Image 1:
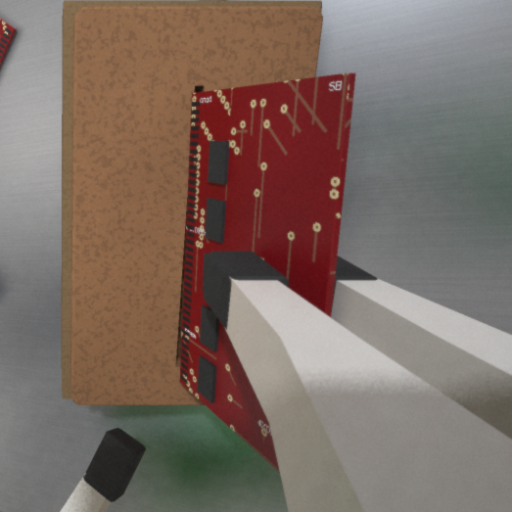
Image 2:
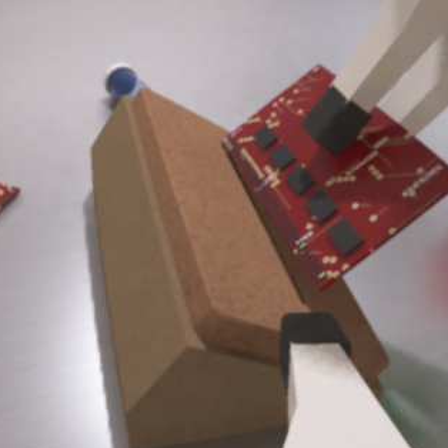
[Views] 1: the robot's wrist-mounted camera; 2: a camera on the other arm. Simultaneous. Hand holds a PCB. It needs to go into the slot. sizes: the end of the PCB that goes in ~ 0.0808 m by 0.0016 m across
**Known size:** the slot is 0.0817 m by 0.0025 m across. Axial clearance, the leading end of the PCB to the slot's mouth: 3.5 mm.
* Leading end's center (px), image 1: (187, 245)
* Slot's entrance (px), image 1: (188, 236)
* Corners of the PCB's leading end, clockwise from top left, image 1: (191, 100), (196, 100), (184, 374), (179, 375)
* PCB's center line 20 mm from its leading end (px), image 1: (236, 265)
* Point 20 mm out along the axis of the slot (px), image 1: (212, 260)
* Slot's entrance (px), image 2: (256, 208)
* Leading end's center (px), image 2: (262, 201)
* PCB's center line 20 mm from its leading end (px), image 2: (314, 160)
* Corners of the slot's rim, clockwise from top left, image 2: (220, 143), (226, 146), (306, 303), (300, 300)
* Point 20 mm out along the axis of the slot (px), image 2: (297, 159)
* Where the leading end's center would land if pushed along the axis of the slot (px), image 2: (255, 210)
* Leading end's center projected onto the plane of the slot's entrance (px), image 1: (184, 241)
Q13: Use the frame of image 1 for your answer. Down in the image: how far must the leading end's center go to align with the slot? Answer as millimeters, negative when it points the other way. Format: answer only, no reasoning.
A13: -1.5
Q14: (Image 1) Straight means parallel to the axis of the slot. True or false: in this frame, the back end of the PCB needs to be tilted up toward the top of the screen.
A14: False
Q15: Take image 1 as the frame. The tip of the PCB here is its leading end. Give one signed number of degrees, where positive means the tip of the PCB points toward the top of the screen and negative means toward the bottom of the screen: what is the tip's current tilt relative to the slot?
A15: -3
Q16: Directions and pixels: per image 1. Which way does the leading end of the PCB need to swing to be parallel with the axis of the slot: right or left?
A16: Right
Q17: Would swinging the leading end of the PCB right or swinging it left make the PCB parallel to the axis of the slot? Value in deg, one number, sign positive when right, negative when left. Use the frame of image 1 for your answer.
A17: 18
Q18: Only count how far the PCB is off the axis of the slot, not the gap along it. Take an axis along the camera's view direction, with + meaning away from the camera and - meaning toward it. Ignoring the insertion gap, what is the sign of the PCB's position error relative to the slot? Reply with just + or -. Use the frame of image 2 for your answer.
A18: -
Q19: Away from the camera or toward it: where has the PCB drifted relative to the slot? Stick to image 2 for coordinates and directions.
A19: Toward it
